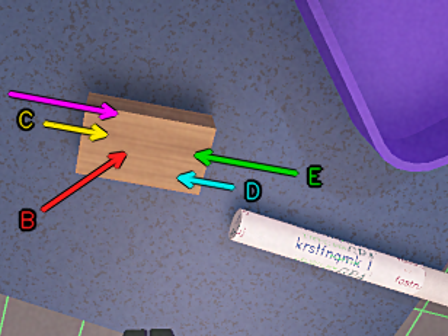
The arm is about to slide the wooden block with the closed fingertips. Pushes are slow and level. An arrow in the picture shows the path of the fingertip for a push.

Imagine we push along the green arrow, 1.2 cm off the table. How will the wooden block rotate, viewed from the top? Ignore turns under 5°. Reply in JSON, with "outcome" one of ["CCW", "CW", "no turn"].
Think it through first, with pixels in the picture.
The push goes from (295, 173) to (197, 155).
In the picture, it goes mostly left.
The center of mass is at (144, 143).
The push's line passes through the center of mass.
Pushing left, through the center of mass, slides it with almost no turn.
Answer: {"outcome": "no turn"}
